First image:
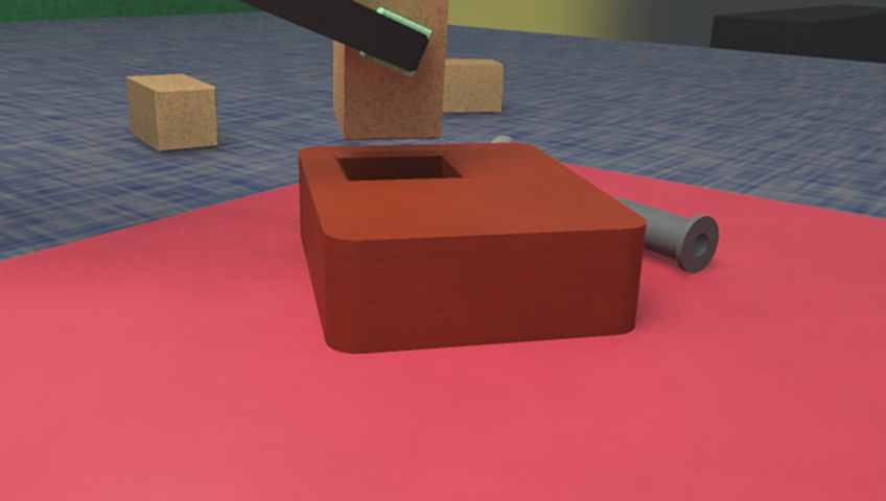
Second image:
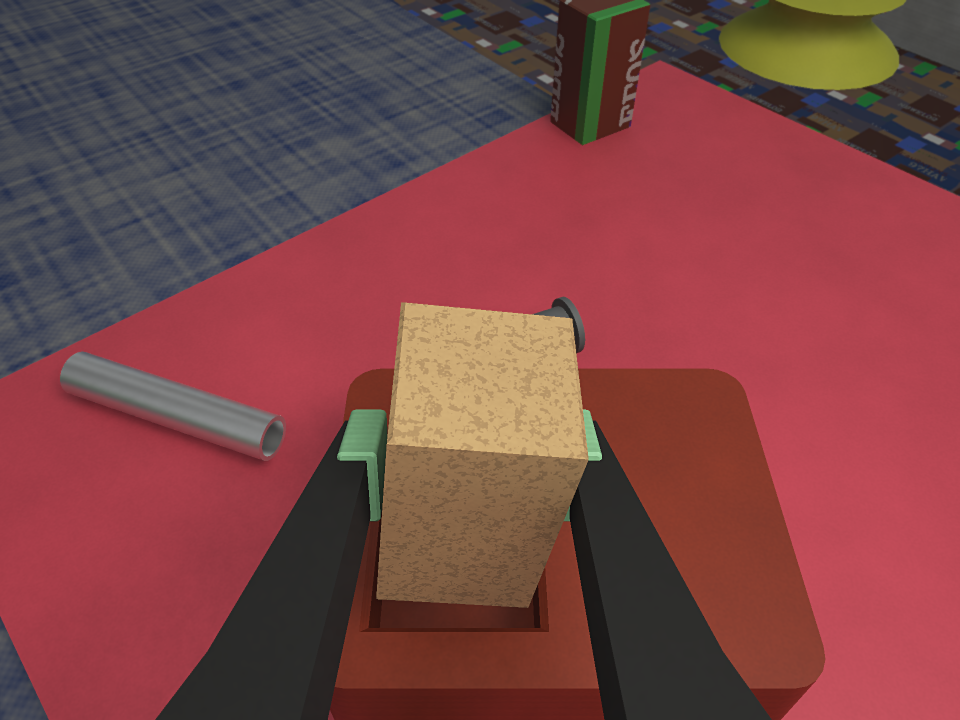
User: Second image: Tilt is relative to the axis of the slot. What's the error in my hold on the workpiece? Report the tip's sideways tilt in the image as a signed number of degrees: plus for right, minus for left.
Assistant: -7°
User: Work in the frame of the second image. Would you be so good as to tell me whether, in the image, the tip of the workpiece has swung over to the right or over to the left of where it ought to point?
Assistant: It has swung 7° over to the left.
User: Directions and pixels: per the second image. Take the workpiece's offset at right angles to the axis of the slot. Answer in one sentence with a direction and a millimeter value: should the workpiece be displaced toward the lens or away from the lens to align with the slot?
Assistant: It should be displaced 5 mm away from the lens.
